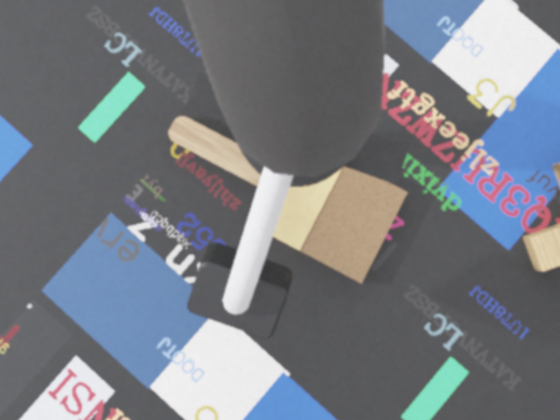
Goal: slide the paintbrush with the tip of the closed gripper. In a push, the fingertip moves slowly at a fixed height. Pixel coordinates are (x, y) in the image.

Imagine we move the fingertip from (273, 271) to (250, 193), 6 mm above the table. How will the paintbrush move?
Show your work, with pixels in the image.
In the image, it goes mostly up.
The center of mass is at (302, 194).
The push's line passes left of the center of mass.
Pushing up, left of the center of mass, turns it clockwise.
Answer: It slides, and turns clockwise by about 20° (seen from above).
